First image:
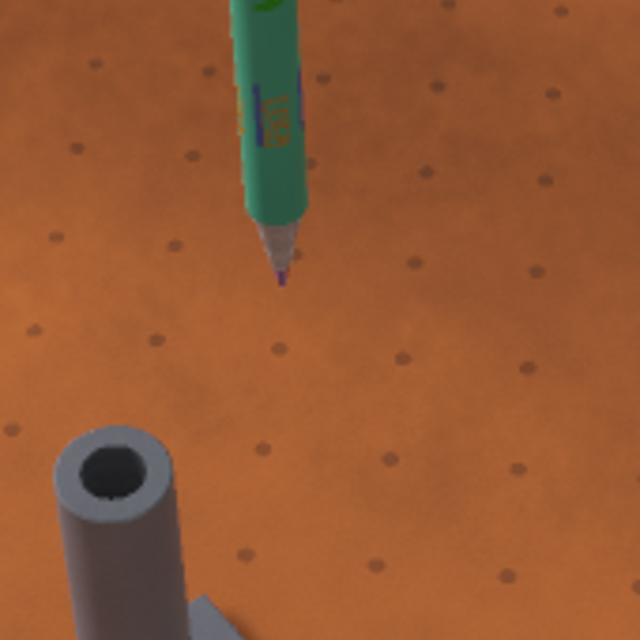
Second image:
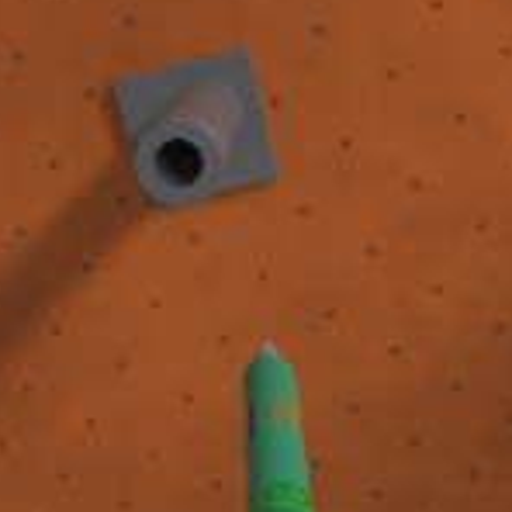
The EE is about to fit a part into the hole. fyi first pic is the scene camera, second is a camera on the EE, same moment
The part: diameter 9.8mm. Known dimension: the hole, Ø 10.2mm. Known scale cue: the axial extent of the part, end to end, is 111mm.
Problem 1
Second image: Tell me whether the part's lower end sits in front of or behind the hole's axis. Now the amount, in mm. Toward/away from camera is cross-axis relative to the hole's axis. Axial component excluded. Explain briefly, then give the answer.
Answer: The second image: leading end at (265, 340), hole at (178, 163)
The first image: leading end at (282, 284), hole at (113, 472)
Let g be the gap along the axis, d the offset away from the second image's camera, and s the offset to the right in the second image
s ≈ 25.7 mm
In the second image it looks 22.9 mm out along the axis: 0.23 g + 0.93 d - 0.28 s = 22.9
In the first image it looks 25.5 mm out along the axis: 0.6 g + 0.02 d + 0.8 s = 25.5
Solving: g = 7.2 mm, d = 30.6 mm
=> behind, 30.6 mm
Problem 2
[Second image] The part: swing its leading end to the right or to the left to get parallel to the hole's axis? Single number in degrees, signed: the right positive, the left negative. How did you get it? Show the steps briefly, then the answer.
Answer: Leading end at (265, 340)
50 mm back along its center line: (275, 464)
If it were straight, that would be at (257, 460)
The difference has a component of 17.7 px to the right
At about 6.24 px/mm, that's 17.7 / 6.24 = 2.8 mm
Its back end leans asin(2.8 / 50) = 3° that way, so its leading end points to the left
=> 3
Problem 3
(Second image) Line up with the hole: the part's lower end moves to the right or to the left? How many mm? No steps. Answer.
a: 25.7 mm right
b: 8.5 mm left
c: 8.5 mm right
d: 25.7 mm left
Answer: d
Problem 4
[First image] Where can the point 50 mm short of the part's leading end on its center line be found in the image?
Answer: (266, 53)
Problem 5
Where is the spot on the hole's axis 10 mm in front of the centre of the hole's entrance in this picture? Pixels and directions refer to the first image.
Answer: (108, 432)
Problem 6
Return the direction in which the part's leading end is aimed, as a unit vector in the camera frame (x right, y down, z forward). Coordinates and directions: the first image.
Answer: [0.03, 0.73, 0.68]
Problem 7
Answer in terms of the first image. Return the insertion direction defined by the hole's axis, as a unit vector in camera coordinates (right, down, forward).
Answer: [0.02, 0.69, 0.72]
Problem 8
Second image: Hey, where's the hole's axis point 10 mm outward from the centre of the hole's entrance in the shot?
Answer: (172, 173)
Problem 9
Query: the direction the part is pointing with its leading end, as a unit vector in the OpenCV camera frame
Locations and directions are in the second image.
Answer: [-0.09, -0.50, 0.86]
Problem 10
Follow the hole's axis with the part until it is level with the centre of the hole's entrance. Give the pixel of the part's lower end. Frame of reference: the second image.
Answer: (266, 327)
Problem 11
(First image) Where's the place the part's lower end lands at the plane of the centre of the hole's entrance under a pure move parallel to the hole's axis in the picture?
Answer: (284, 312)
